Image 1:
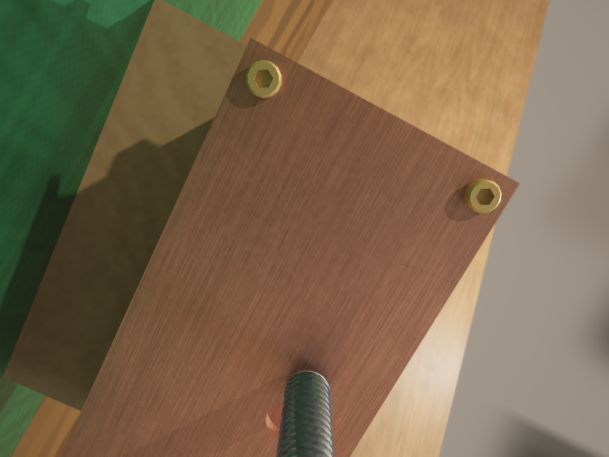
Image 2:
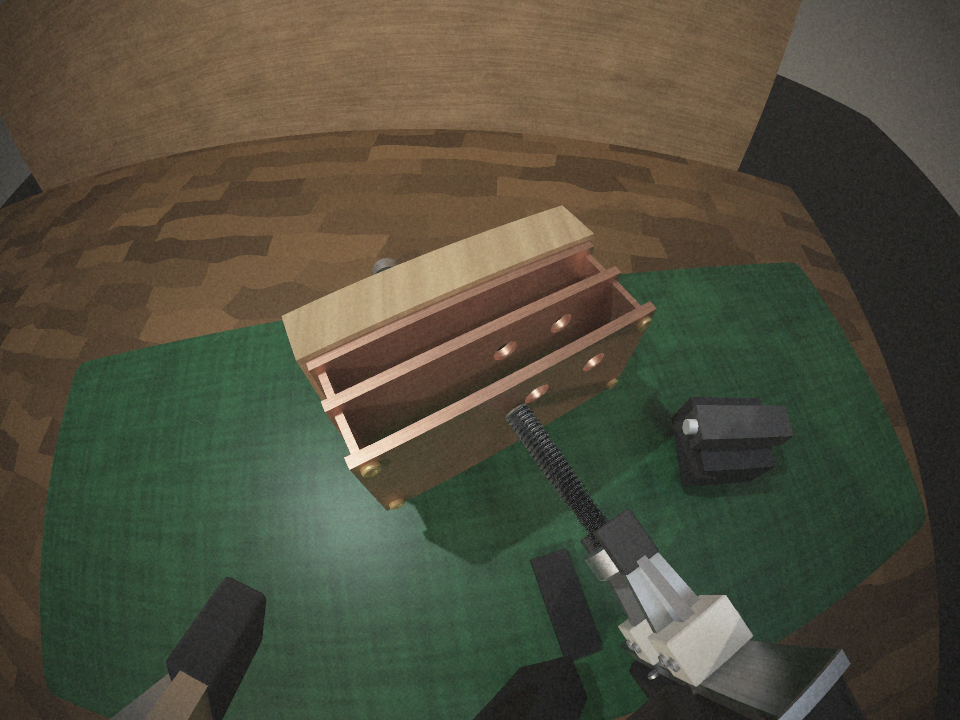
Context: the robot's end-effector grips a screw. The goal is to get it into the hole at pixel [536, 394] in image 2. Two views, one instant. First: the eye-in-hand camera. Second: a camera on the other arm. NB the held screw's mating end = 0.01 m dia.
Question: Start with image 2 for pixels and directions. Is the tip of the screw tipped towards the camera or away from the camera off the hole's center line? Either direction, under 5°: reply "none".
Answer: none
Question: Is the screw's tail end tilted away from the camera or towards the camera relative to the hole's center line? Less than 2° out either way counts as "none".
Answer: none
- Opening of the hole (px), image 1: (288, 421)
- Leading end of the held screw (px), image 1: (307, 389)
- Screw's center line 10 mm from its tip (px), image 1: (306, 419)
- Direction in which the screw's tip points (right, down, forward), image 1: [0.03, -0.22, 0.98]
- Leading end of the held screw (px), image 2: (516, 411)
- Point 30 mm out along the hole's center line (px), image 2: (585, 461)
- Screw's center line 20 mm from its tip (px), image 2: (548, 457)
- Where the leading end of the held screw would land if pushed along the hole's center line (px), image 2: (513, 407)
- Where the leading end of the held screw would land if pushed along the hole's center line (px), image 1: (307, 384)
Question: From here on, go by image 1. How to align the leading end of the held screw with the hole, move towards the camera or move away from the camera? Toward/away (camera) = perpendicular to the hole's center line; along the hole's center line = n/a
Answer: Away
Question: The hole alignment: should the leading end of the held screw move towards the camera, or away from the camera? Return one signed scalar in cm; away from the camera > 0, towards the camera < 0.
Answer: 0.9
